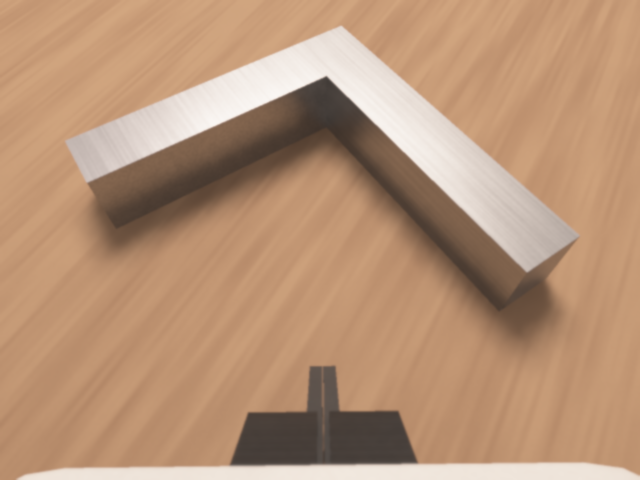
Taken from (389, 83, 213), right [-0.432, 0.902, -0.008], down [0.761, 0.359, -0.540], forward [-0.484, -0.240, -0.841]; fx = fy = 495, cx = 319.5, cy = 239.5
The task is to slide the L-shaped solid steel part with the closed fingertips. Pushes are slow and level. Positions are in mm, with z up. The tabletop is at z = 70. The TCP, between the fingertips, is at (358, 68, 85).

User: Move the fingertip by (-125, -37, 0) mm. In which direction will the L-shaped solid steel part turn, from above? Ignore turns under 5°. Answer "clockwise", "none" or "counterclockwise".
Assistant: counterclockwise

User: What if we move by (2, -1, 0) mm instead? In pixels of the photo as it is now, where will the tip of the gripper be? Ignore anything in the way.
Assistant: (315, 403)
